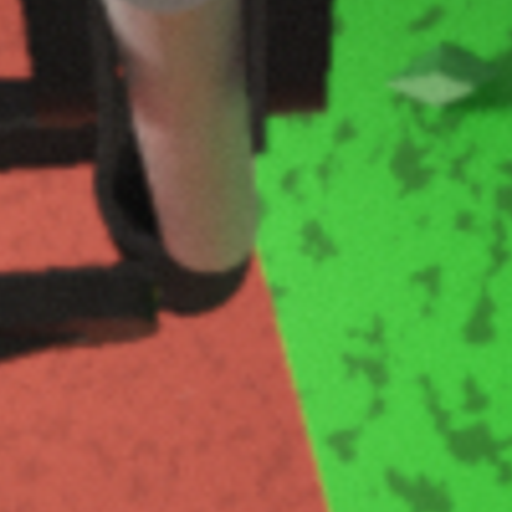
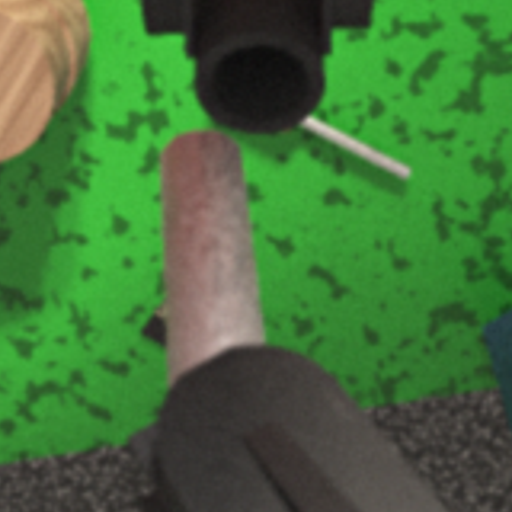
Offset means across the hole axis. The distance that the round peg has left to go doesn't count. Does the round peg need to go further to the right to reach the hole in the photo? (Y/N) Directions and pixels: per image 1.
N
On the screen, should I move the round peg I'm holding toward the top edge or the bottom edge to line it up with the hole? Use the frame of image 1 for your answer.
top
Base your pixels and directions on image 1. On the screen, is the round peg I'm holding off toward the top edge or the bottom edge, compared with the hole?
bottom
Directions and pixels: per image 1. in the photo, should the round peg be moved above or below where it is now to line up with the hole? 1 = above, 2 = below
1
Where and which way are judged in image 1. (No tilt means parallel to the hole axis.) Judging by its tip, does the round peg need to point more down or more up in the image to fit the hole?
up
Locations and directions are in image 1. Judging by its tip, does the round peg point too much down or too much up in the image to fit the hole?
down
